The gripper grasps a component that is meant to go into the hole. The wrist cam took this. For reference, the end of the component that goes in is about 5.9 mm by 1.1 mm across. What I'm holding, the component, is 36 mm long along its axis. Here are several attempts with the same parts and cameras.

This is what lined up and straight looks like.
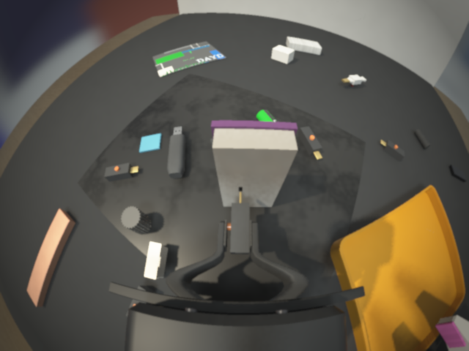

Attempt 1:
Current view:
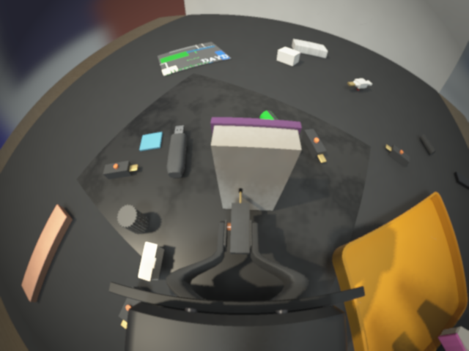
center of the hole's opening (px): (240, 190)
